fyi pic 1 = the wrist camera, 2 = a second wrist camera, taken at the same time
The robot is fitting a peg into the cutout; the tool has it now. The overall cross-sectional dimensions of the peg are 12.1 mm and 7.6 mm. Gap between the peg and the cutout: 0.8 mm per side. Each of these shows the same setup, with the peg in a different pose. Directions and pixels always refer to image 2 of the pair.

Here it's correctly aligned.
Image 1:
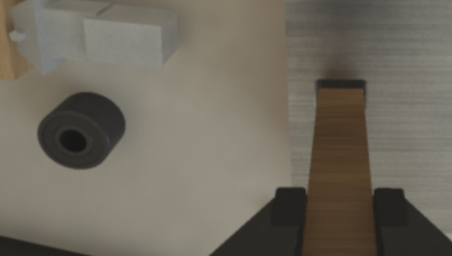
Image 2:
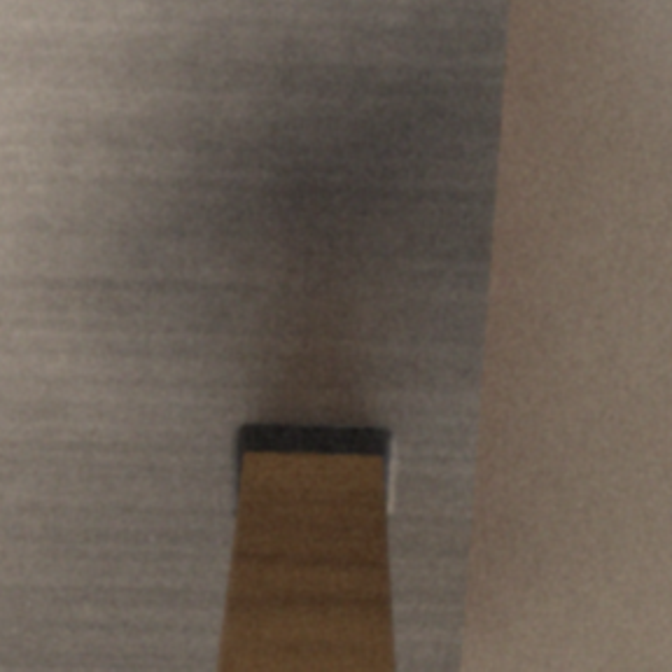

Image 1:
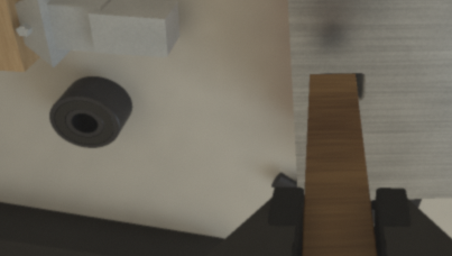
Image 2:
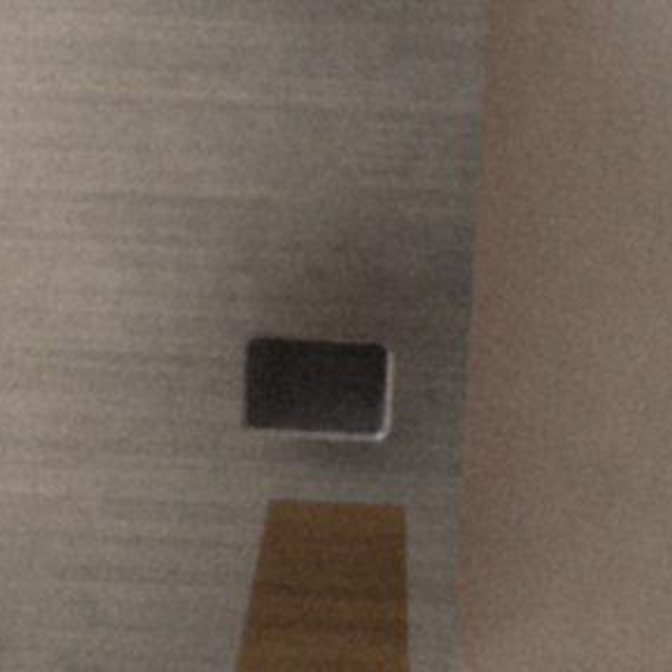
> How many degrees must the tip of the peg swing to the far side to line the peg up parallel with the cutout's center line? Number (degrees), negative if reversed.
0.0
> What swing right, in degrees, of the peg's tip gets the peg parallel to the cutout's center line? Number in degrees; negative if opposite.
0.0
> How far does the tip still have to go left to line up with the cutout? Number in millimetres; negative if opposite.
3.4
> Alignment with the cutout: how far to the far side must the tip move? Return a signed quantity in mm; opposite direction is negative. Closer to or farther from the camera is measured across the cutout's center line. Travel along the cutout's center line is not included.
-9.3
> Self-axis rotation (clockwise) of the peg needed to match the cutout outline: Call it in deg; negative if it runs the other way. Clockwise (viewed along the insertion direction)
0.0
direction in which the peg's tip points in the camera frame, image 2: [0.03, -0.16, 0.99]

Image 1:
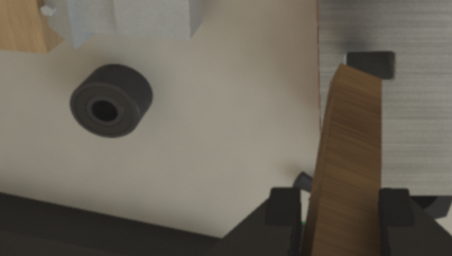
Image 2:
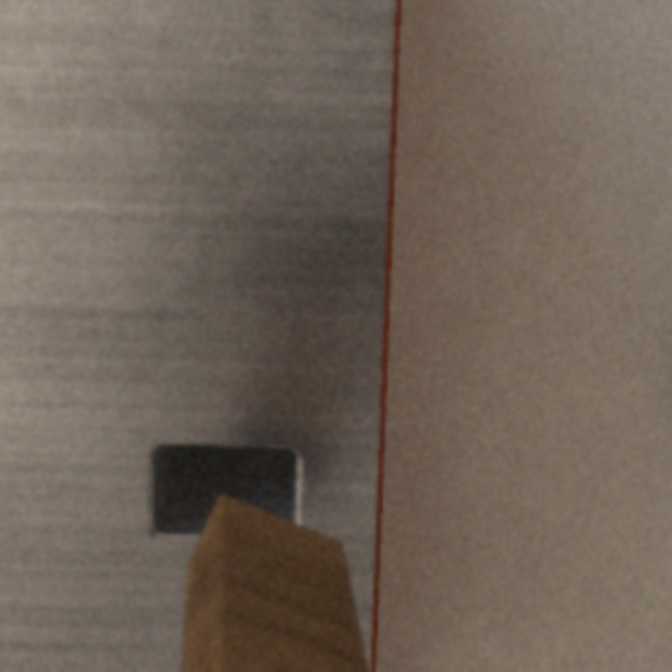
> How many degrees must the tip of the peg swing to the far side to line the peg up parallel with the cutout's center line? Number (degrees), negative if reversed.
-5.4
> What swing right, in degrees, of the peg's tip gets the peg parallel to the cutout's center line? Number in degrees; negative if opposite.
4.2
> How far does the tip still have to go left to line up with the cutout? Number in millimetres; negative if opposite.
4.5
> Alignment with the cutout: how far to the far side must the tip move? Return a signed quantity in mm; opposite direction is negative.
-0.4
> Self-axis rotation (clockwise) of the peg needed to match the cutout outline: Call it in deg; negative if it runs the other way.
-23.3
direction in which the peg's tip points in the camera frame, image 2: [-0.10, -0.13, 0.99]

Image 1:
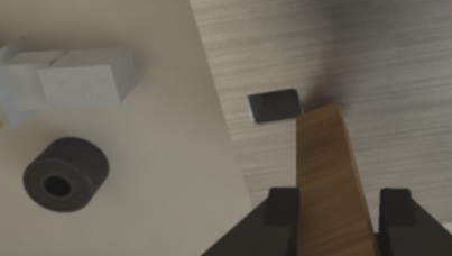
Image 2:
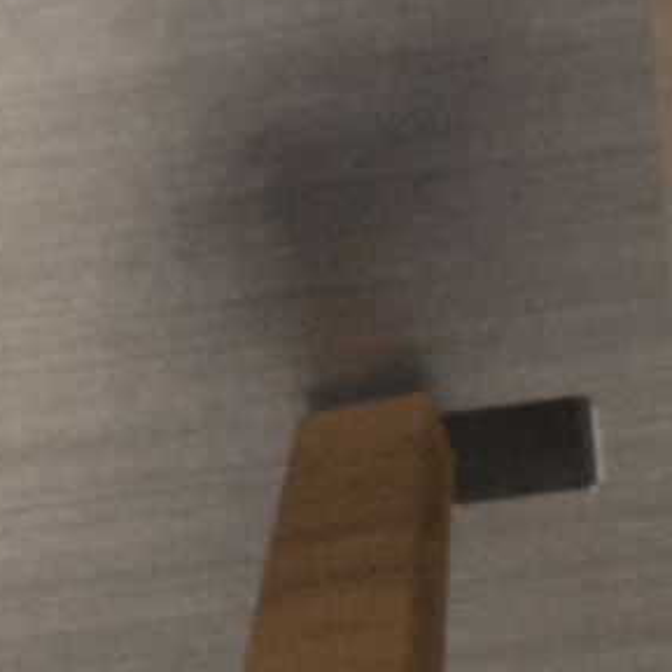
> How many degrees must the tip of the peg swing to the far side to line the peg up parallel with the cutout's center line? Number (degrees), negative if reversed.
7.5
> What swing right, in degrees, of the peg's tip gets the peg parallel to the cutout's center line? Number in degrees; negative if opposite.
-7.6
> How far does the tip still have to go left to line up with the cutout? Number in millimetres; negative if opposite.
-12.2
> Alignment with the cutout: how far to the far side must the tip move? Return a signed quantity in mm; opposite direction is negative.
5.1
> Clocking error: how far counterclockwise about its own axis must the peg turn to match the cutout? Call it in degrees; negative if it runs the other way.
-9.8
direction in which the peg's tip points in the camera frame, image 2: [0.10, -0.42, 0.90]

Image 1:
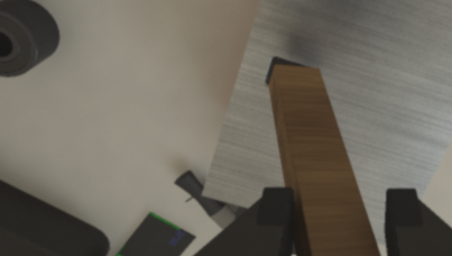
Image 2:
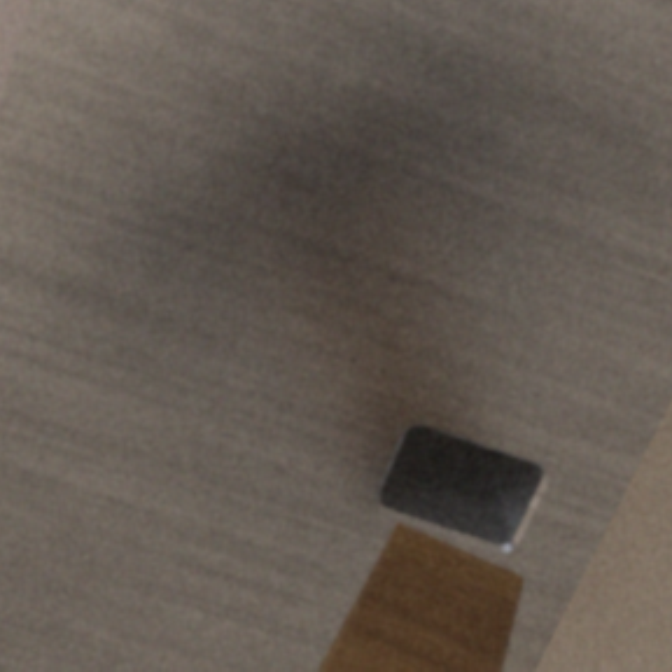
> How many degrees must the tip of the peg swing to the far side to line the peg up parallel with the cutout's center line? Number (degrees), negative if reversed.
-14.6
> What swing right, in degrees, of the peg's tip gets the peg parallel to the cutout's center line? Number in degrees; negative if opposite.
-12.0
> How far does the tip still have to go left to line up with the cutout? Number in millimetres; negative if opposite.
-2.6
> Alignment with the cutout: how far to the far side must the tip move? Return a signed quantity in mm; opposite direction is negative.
-4.2
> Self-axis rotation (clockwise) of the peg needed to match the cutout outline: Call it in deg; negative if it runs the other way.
3.2
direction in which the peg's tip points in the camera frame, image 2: [0.23, -0.06, 0.97]
